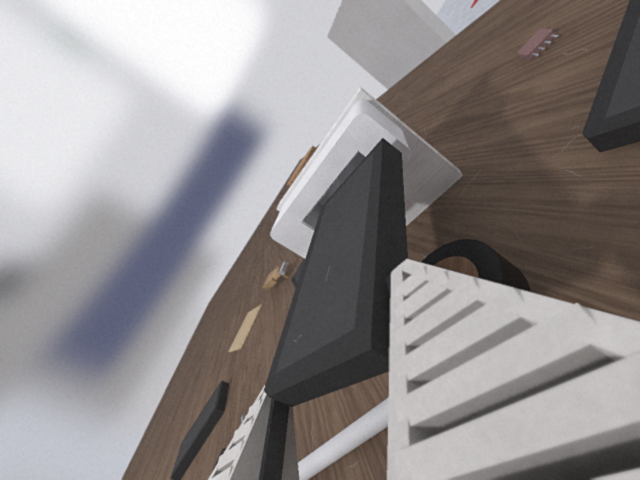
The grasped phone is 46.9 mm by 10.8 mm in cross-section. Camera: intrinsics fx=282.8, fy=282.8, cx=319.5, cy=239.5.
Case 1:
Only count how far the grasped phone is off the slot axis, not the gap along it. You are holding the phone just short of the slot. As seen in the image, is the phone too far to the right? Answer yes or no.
Yes

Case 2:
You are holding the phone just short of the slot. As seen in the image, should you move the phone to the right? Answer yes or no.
No

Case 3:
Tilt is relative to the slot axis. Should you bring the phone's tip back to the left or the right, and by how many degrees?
The left, 3.5°

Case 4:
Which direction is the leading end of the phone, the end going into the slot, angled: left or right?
right

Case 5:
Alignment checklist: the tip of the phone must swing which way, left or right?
left

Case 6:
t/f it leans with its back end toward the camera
false

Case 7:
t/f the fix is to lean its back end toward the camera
true

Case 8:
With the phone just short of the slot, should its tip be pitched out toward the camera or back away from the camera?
Back away from the camera

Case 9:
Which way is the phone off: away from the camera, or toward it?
toward

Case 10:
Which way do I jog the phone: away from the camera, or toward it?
away

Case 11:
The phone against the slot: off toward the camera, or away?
toward the camera
